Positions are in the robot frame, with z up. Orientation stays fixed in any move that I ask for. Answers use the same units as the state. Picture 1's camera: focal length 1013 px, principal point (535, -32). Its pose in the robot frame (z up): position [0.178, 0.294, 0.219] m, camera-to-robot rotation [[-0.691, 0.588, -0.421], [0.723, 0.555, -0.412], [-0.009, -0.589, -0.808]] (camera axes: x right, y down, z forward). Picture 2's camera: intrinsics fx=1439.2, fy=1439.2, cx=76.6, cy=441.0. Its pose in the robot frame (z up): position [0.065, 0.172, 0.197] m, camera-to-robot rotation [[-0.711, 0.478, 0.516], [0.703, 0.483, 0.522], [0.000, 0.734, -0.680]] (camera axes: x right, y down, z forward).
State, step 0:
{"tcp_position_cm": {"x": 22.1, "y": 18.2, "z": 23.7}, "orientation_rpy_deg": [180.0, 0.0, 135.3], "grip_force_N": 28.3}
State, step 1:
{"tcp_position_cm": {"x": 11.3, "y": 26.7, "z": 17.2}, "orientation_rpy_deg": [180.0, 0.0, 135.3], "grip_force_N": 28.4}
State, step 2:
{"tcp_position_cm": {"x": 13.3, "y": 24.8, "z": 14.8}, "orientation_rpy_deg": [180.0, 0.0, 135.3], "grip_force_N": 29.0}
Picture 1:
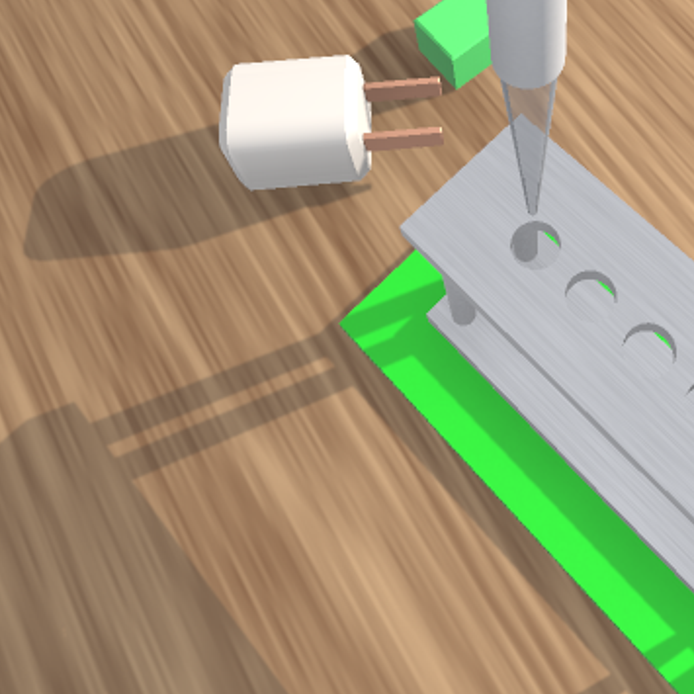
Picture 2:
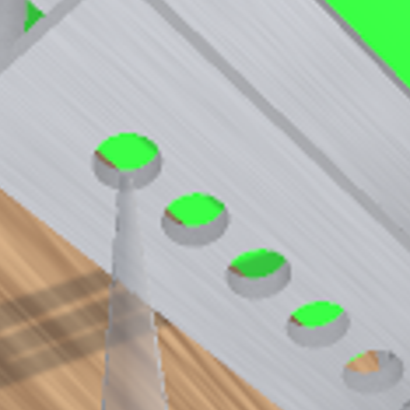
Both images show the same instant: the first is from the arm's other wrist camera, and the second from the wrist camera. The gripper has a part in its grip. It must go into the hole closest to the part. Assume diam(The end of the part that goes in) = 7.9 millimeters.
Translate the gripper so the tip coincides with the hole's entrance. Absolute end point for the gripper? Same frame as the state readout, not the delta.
{"x": 13.5, "y": 25.0, "z": 14.1}
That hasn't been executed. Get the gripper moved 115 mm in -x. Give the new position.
{"x": 1.8, "y": 24.8, "z": 14.8}
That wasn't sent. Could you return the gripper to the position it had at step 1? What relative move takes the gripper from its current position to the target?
{"x": -2.0, "y": 1.9, "z": 2.4}
